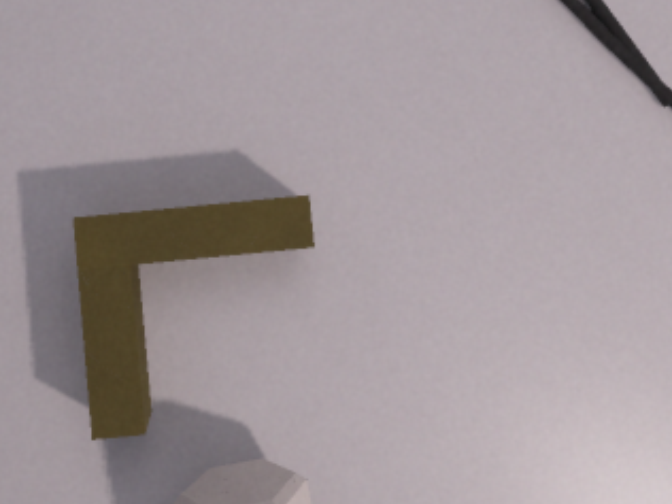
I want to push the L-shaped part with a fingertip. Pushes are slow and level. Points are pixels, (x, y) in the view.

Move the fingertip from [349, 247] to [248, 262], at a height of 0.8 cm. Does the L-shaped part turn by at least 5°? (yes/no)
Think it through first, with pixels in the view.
In the view, it goes mostly left.
The center of mass is at [162, 277].
The push's line passes through the center of mass.
Pushing left, through the center of mass, slides it with almost no turn.
Answer: no
